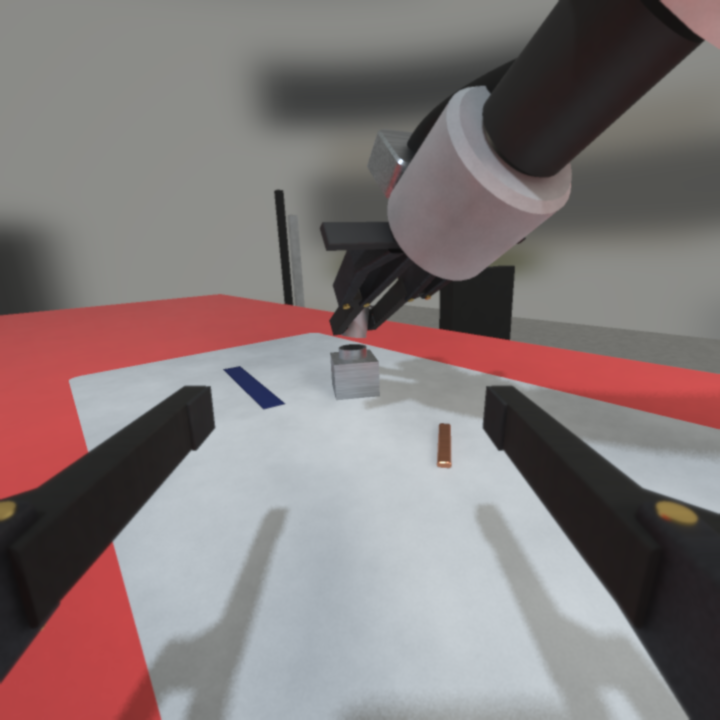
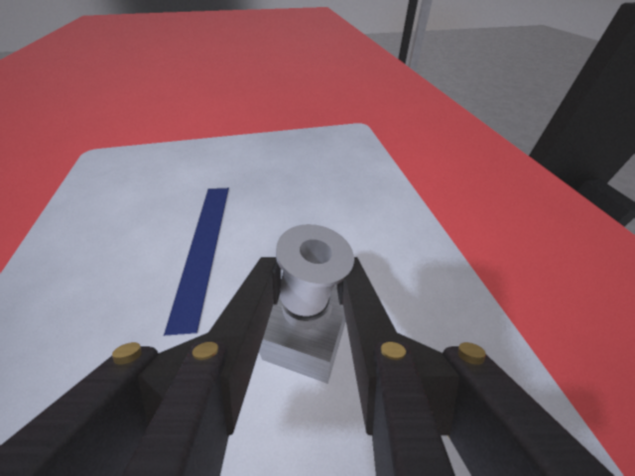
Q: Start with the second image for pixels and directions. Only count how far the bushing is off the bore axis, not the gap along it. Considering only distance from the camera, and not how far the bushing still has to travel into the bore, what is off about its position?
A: It is too close to the camera

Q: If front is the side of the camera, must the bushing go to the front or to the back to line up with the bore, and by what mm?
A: To the back, 4.3 mm.

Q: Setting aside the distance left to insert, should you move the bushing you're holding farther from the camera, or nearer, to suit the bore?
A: Farther

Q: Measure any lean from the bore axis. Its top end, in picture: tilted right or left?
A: right

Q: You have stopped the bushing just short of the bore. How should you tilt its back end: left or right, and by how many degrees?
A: Left, 11°

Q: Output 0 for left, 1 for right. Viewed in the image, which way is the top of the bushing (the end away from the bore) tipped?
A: 1

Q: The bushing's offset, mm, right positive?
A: -1.0 mm

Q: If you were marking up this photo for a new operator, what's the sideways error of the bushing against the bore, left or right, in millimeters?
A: Left, 1.0 mm

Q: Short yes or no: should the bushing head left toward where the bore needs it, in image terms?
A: No
